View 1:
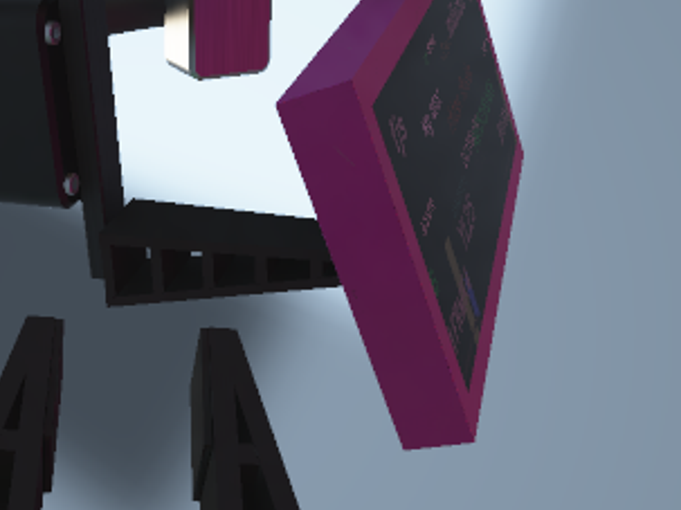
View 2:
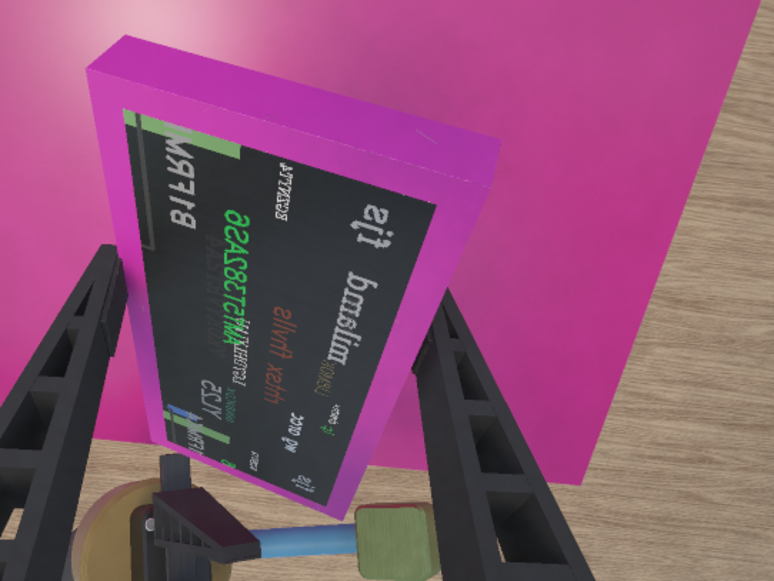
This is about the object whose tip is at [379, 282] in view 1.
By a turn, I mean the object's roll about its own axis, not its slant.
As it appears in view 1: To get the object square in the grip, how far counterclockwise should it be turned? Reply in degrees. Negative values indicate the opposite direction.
-20.2
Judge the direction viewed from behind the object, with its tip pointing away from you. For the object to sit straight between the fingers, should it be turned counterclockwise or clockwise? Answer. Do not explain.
Counterclockwise
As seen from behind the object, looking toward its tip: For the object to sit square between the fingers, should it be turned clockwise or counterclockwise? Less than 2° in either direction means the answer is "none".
Counterclockwise
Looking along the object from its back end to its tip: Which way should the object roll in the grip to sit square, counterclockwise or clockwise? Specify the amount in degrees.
20.2° counterclockwise
